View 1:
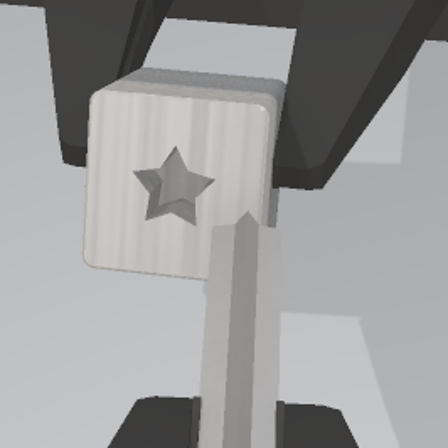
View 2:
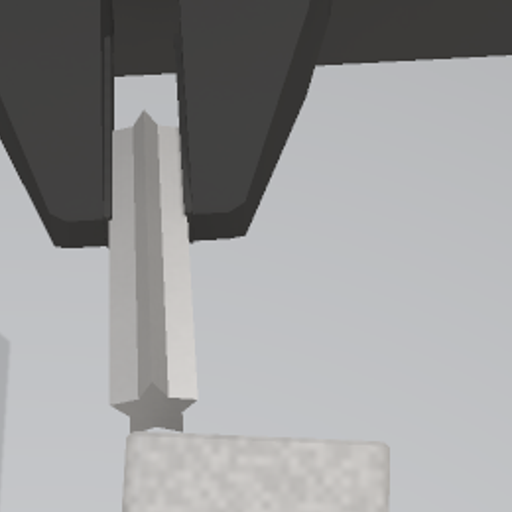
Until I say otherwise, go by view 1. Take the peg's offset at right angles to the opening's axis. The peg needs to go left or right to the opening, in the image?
Left

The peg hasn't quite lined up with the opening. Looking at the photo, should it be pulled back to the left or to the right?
It should be pulled back to the left.

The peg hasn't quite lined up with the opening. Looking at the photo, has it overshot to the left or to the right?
It has overshot to the right.

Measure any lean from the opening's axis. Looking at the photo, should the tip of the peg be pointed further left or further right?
It should be pointed further right.

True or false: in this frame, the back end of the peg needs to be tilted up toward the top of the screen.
True

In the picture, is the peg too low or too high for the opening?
It's too low in the picture.

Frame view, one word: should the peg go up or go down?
up
